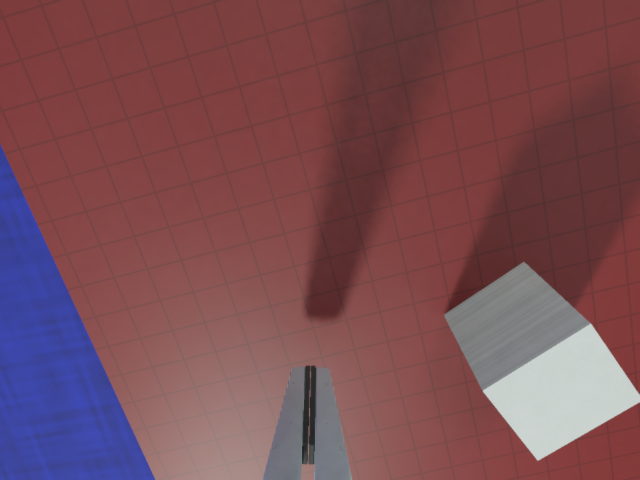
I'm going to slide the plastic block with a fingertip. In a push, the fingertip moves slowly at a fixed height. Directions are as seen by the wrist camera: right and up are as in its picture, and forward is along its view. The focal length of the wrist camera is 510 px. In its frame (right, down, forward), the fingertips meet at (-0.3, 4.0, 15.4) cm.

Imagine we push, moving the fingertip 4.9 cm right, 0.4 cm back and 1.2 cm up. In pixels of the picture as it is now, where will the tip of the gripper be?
(477, 337)

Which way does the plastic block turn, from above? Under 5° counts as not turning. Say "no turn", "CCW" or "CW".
CW
